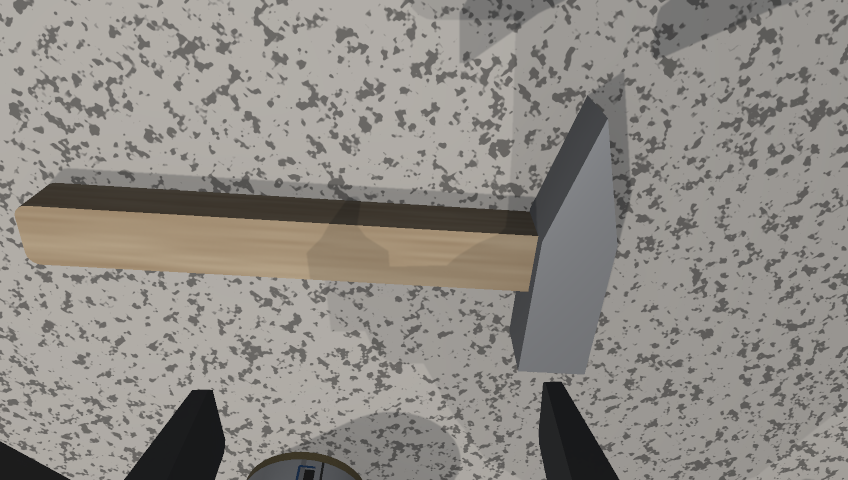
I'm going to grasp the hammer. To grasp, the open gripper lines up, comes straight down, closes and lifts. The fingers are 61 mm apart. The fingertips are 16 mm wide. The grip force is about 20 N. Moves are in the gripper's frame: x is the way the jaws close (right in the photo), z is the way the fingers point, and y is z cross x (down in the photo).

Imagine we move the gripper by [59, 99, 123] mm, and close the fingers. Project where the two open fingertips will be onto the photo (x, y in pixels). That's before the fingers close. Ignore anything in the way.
[474, 372] and [611, 369]

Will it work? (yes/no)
no

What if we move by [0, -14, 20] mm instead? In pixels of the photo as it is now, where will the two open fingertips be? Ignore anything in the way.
[234, 294] and [528, 287]

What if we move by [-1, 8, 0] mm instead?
[220, 445] and [531, 438]

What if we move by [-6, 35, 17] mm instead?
[242, 469] and [494, 463]

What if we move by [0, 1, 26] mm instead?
[253, 332] and [520, 325]
